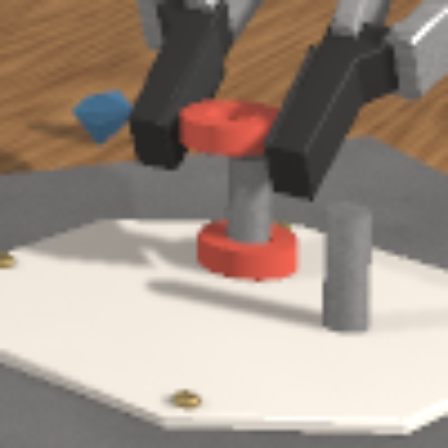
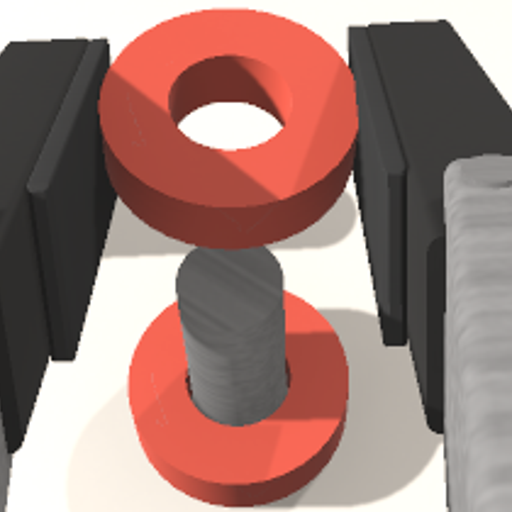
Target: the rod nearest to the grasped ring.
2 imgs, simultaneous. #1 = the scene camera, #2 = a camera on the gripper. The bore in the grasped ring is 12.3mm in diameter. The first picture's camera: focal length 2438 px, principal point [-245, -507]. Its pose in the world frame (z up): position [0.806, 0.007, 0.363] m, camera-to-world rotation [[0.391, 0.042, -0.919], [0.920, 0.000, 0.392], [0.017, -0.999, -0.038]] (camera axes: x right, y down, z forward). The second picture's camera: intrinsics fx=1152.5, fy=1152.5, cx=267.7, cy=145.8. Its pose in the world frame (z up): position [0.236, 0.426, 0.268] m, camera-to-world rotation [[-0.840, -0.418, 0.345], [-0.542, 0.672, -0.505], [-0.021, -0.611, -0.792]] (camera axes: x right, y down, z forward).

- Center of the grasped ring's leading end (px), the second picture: [229, 146]
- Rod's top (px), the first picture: [250, 155]

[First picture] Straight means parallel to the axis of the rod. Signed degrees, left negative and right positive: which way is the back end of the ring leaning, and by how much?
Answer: -3°

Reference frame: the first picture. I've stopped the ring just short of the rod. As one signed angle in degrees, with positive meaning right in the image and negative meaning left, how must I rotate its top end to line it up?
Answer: 3°
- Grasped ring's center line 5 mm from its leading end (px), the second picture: [230, 116]
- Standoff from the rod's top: 6.7 mm
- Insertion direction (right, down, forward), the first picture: [-0.02, 1.00, 0.04]
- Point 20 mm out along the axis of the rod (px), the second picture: [218, 165]

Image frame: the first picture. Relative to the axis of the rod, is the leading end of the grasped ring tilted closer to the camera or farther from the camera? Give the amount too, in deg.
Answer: Closer, 1 deg
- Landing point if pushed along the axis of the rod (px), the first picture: [231, 167]
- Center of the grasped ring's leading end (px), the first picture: [231, 141]
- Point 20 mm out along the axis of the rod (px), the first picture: [252, 80]
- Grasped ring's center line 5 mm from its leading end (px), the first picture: [231, 122]
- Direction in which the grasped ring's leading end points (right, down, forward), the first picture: [0.03, 1.00, 0.02]
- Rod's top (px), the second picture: [229, 282]

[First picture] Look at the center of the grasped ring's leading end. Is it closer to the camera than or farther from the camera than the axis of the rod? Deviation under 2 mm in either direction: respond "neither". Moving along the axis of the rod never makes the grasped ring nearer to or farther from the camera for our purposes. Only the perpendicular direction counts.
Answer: Closer

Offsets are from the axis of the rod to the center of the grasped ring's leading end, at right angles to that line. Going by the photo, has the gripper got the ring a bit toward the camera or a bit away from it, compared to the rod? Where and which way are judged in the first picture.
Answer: A bit toward the camera, 11.3 mm.
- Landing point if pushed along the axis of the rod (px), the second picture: [232, 184]

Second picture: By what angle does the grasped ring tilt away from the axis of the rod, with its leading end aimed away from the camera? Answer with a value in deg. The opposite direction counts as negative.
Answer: 0

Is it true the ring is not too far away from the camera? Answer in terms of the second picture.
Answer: No
